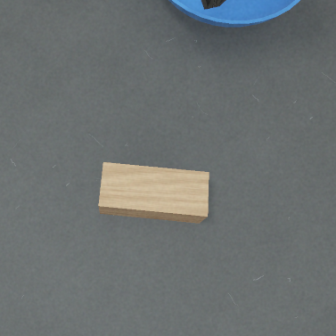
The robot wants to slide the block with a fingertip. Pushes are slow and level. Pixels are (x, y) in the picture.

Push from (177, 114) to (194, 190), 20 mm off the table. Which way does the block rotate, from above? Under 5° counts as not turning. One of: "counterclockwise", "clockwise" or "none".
clockwise
